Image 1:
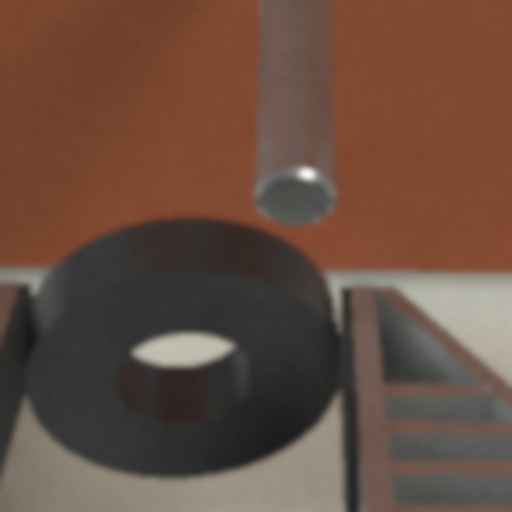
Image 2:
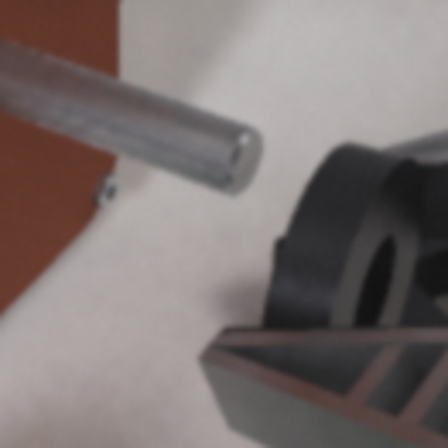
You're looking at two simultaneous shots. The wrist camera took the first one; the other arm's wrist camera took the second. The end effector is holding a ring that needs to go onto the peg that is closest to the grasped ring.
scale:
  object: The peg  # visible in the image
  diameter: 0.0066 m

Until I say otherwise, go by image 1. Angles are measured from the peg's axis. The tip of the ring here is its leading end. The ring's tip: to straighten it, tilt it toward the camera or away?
Toward, by 2°.

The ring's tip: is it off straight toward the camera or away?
Away, by 2°.

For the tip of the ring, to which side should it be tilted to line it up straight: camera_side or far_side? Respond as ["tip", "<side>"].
["tip", "camera_side"]

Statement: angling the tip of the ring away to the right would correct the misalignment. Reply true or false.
true

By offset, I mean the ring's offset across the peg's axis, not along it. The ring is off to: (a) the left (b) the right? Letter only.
a

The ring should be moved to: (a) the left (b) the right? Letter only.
b

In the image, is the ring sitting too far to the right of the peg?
No

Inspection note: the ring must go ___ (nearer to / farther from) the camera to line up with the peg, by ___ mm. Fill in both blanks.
Nearer to, 2.2 mm

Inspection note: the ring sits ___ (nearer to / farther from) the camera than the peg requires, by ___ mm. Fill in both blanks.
Farther from, 2.2 mm
